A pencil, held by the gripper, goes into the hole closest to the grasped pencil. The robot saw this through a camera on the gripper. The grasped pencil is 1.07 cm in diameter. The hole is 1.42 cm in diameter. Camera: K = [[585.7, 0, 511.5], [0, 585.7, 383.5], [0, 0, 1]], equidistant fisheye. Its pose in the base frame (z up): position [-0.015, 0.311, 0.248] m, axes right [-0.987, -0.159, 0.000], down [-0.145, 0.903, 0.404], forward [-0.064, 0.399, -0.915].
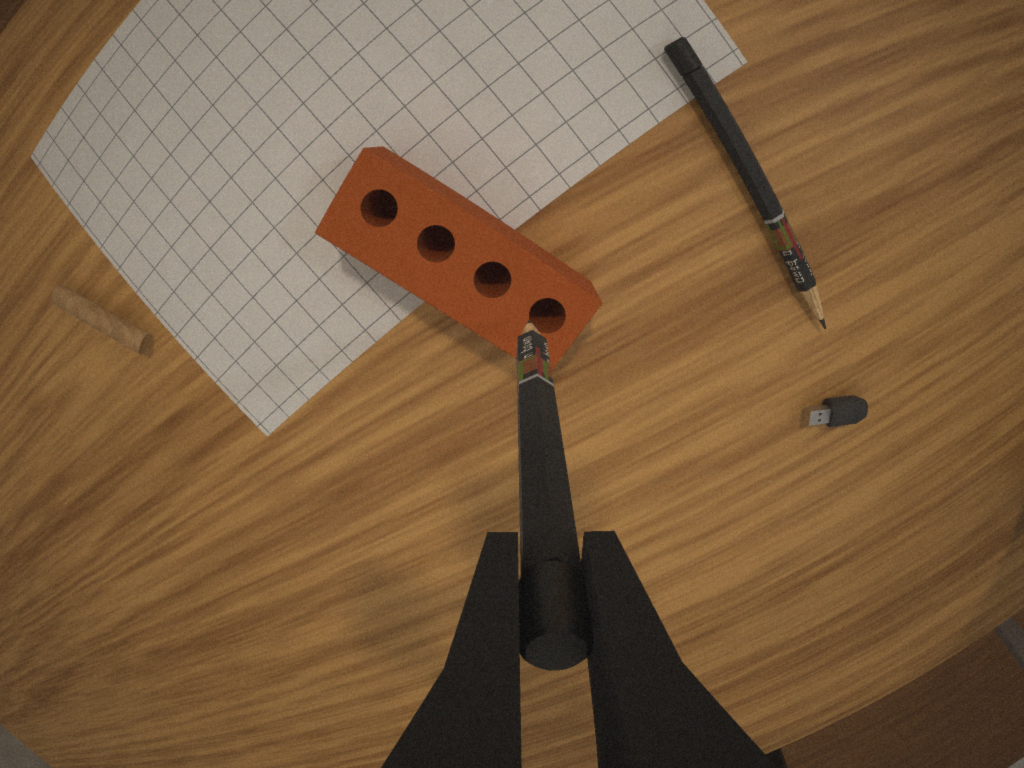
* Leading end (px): (529, 321)
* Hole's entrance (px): (547, 315)
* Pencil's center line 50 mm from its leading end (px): (533, 375)
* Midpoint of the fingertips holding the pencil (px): (549, 558)
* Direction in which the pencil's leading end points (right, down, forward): [0.00, -0.40, 0.91]
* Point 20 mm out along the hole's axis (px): (550, 332)
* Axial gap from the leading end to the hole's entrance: 8.9 mm
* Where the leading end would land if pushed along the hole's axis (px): (528, 314)
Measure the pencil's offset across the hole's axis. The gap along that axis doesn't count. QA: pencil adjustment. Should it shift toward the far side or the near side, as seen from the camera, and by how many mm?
Far side, 1.6 mm
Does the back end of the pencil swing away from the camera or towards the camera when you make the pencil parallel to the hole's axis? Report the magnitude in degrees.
0°
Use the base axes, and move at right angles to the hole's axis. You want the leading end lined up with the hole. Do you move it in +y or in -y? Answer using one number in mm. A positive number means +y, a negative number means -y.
-0.7
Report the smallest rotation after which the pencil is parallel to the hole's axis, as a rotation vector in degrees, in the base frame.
[0, 0, 0]
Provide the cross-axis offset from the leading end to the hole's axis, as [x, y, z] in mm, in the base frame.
[-7.2, -0.7, 0.0]
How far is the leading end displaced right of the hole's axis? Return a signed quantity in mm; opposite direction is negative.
-7.0
